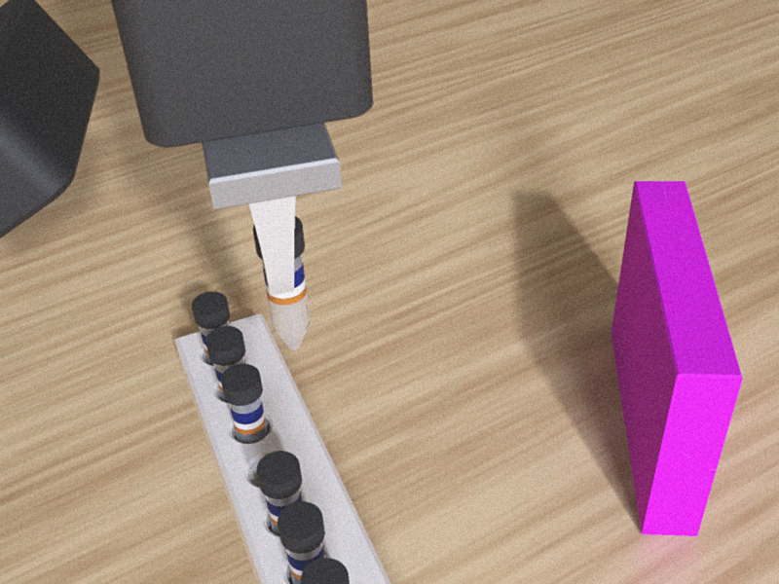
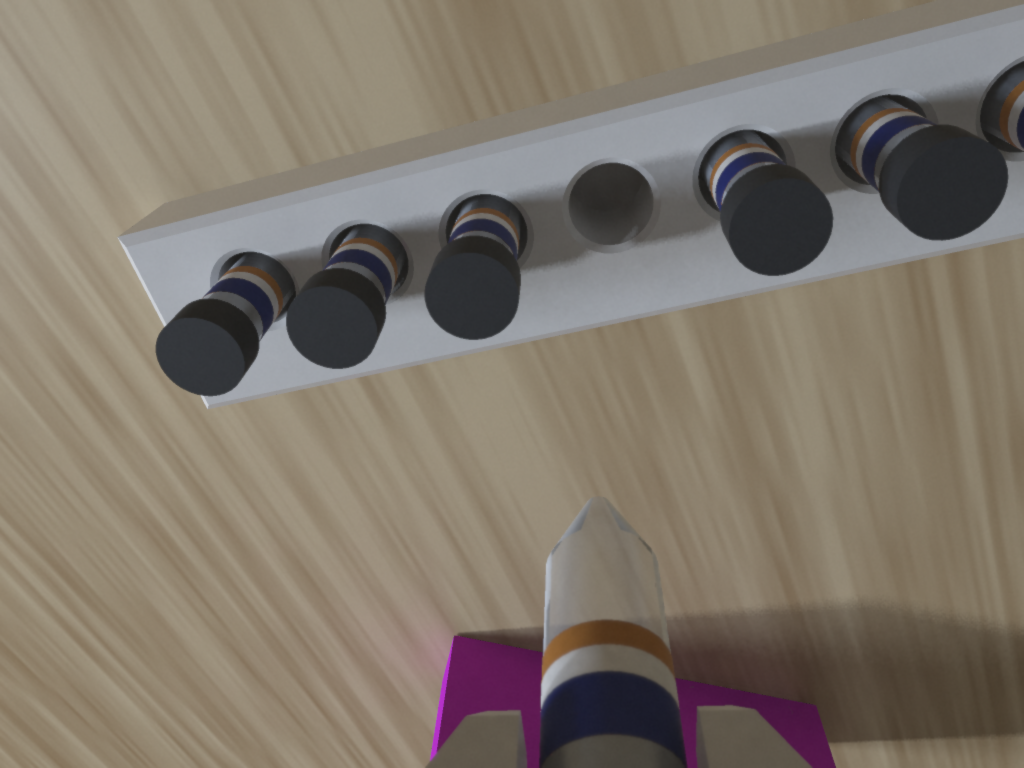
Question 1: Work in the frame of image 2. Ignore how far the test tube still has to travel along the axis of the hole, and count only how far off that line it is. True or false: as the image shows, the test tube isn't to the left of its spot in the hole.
False
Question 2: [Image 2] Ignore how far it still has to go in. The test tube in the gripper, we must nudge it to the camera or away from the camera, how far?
To the camera, 12.3 mm.
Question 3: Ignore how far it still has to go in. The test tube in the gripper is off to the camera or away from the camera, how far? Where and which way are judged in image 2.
Away from the camera, 12.3 mm.
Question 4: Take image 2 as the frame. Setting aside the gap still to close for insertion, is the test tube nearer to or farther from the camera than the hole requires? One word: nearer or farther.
farther
